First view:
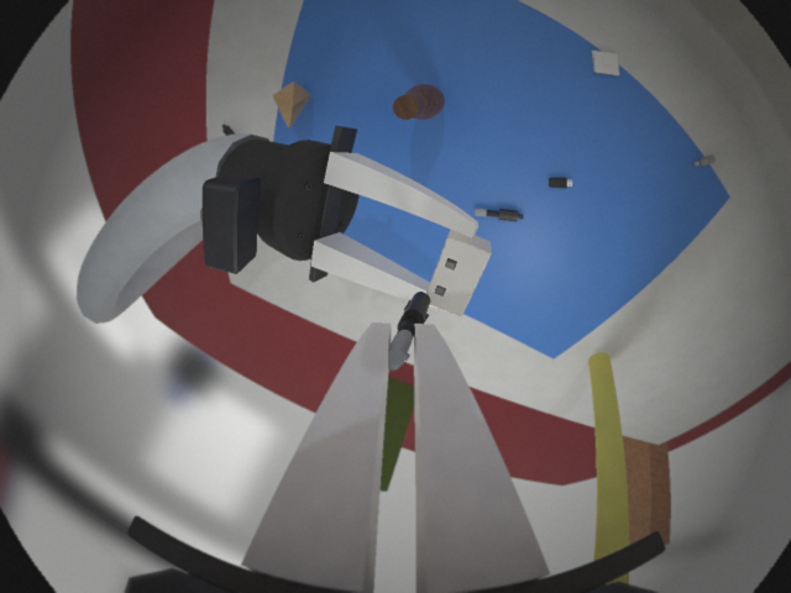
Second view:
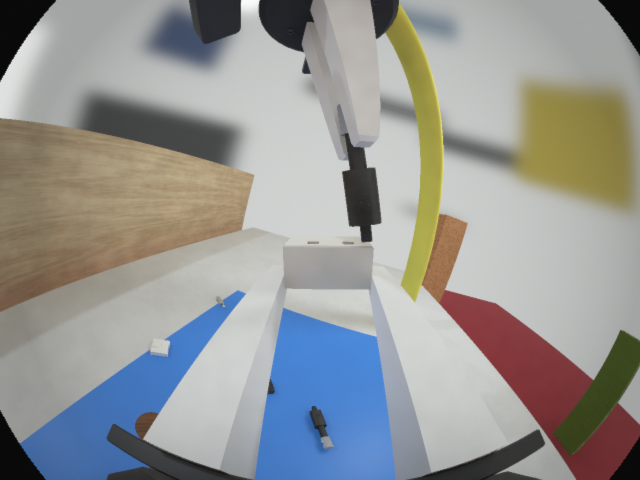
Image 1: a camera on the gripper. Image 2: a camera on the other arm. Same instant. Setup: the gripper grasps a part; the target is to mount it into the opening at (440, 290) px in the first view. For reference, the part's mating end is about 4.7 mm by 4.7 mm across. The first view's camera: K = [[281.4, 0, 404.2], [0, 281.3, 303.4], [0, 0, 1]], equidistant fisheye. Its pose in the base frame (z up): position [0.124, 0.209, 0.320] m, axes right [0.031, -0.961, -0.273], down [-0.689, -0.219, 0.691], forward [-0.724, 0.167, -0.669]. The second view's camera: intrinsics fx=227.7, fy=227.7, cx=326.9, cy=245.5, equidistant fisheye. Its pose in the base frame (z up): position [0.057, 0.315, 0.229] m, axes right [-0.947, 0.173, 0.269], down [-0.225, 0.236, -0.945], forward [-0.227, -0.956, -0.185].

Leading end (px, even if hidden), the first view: [421, 299]
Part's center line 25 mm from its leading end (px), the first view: [412, 318]
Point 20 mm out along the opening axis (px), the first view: [433, 310]
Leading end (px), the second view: [367, 240]
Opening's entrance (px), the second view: [348, 243]
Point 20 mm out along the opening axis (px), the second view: [349, 198]
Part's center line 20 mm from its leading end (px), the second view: [361, 193]
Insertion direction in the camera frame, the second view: [-0.01, 0.97, 0.24]
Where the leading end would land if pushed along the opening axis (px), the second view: [366, 247]
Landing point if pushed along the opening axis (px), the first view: [422, 296]

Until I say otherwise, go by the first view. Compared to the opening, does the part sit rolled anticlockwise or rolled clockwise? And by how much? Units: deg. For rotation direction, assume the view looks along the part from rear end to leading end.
Can't tell exactly from this view: probably between 30° clockwise and 2° anticlockwise. I'd look again from closer, or from another side.

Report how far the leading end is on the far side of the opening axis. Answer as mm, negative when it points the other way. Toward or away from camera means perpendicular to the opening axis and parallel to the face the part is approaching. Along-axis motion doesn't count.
7

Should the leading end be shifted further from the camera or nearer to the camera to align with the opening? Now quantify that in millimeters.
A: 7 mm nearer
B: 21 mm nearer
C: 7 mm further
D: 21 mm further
A

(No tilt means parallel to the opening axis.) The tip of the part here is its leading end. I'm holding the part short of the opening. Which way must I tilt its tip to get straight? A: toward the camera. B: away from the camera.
A

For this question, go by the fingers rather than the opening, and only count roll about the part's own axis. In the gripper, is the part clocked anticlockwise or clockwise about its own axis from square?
Clockwise

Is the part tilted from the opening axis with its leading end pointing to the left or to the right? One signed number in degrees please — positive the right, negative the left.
0

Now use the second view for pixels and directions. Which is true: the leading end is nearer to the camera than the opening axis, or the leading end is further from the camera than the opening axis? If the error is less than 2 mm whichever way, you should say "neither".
Nearer

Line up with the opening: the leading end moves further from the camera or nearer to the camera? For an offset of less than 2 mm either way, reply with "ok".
Further

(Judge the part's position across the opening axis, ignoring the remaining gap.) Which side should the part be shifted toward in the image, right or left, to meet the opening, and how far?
Left, 8 mm

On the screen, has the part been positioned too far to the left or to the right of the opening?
It has been positioned too far to the right.
